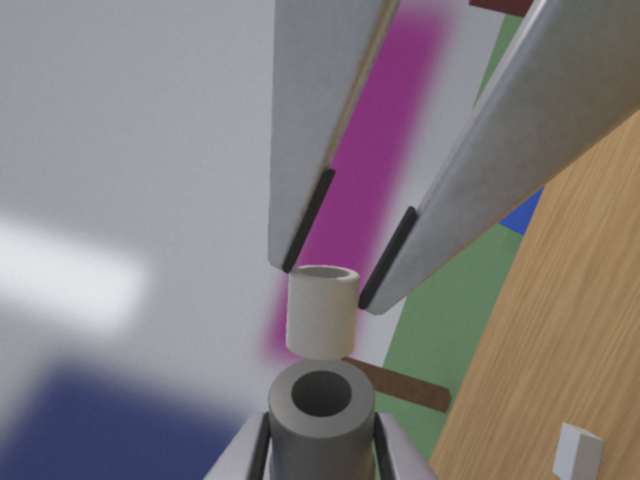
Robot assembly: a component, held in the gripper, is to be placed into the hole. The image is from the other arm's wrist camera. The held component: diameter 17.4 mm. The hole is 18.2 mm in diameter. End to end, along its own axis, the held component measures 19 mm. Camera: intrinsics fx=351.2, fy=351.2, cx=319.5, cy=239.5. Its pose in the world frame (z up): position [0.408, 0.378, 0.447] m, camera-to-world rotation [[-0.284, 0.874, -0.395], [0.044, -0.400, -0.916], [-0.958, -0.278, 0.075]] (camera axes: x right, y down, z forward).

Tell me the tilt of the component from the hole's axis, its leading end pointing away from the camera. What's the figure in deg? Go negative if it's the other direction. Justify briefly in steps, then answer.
If it were straight, the component would be seen about 52° from end-on
It's seen about 67° from end-on
Its tail end leans 67 - 52 = 15° away from the camera, so its leading end points toward the camera
Answer: -15

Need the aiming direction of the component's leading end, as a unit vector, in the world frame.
[0.83, -0.51, -0.21]

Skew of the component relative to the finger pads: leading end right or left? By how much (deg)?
right, 22°

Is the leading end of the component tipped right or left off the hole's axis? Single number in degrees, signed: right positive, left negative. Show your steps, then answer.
Leading end at (320, 344)
10 mm back along its center line: (322, 305)
If it were straight, that would be at (319, 310)
The difference has a component of 2.8 px right
At about 4.06 px/mm, that's 2.8 / 4.06 = 0.7 mm
Its tail end leans asin(0.7 / 10) = 4° that way, so its leading end points left
Answer: -4

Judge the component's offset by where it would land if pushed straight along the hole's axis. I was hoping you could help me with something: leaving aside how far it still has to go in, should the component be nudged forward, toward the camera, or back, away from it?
back

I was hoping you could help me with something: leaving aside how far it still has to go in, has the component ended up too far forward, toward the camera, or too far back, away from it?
forward

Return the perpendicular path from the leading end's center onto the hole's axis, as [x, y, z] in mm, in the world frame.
[-5.5, -5.7, 1.2]
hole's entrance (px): (321, 391)
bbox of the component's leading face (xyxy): [285, 331, 354, 360]
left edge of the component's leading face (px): (286, 342)
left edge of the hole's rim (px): (291, 392)
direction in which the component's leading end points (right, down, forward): [-0.06, 0.99, 0.12]
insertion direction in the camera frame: [0.01, 0.93, 0.36]
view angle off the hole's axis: 46°
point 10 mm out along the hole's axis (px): (321, 364)
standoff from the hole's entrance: 23.4 mm
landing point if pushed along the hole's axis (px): (321, 413)
